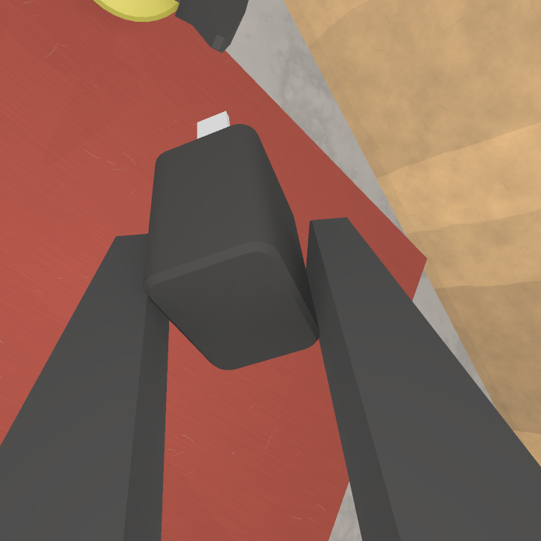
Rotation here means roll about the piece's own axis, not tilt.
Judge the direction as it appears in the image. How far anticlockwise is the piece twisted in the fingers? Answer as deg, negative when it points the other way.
20
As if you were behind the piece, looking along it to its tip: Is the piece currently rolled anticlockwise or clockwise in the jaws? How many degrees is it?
Anticlockwise, 20°
